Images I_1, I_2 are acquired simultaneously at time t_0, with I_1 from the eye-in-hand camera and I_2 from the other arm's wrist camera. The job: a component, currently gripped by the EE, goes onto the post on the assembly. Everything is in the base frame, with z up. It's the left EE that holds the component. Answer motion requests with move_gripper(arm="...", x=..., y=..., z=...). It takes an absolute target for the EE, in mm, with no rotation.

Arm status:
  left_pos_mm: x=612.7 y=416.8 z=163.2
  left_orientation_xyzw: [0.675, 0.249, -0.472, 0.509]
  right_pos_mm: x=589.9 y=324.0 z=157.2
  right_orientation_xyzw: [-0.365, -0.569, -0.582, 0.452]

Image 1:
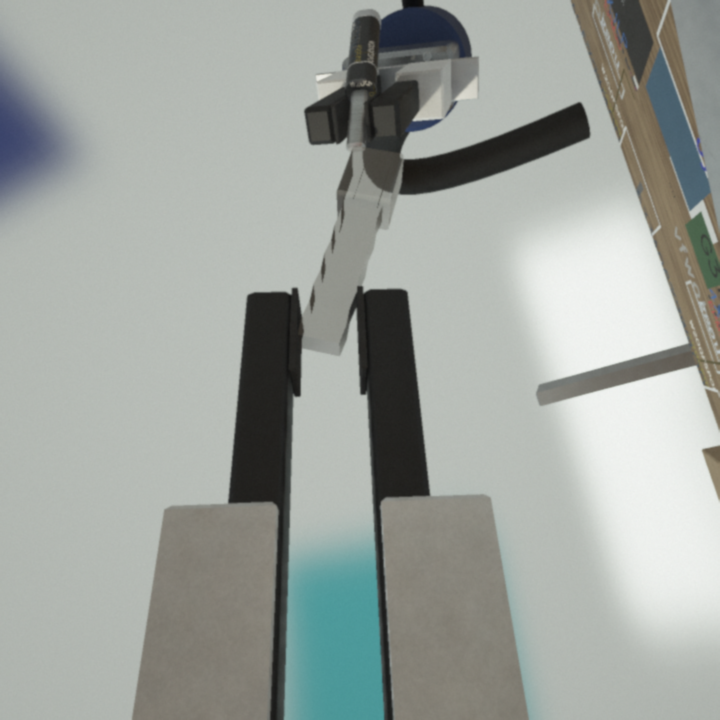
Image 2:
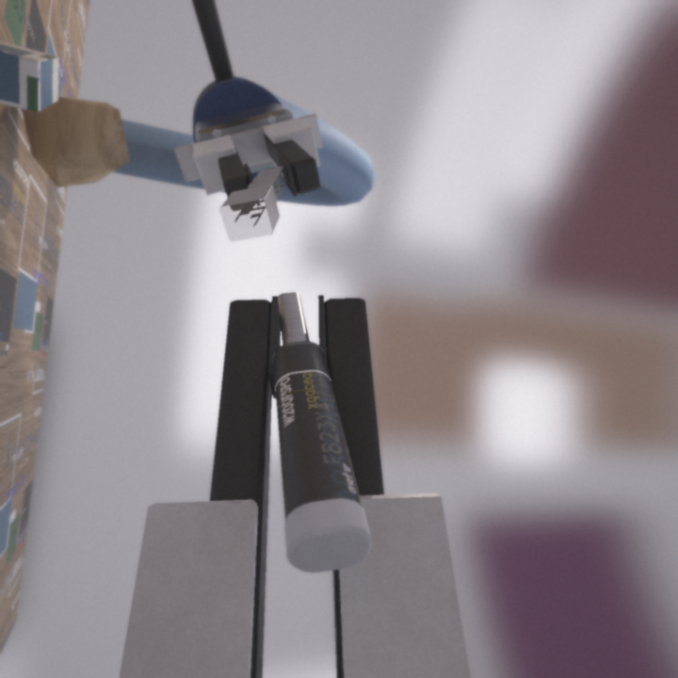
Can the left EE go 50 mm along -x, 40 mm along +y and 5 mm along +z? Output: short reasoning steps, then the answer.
Now at x=612.7 y=416.8 z=163.2
Move by x=-50.0 y=40.0 z=5.0
x: 612.7 - 50.0 = 562.7
y: 416.8 + 40.0 = 456.8
z: 163.2 + 5.0 = 168.2
Final answer: move_gripper(arm="left", x=562.7, y=456.8, z=168.2)

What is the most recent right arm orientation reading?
[-0.365, -0.569, -0.582, 0.452]
